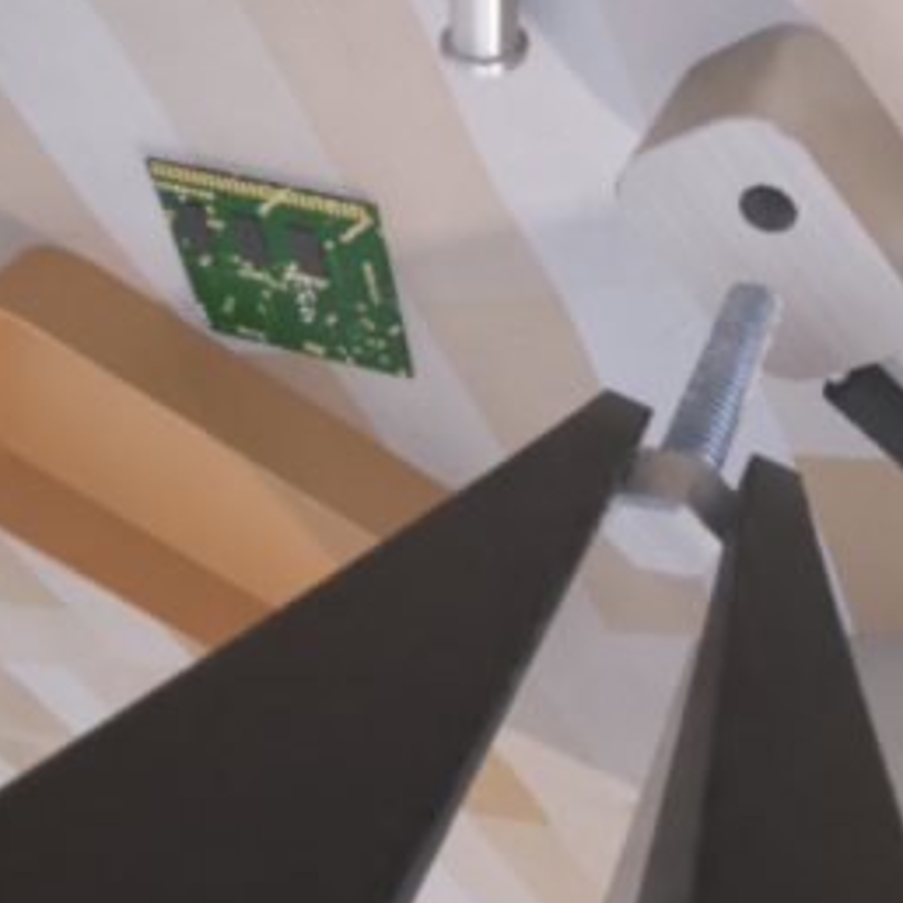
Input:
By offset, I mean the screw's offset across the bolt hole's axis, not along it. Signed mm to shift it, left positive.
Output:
3 mm

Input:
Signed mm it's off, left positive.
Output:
-3 mm

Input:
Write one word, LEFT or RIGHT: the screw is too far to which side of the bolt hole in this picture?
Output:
RIGHT
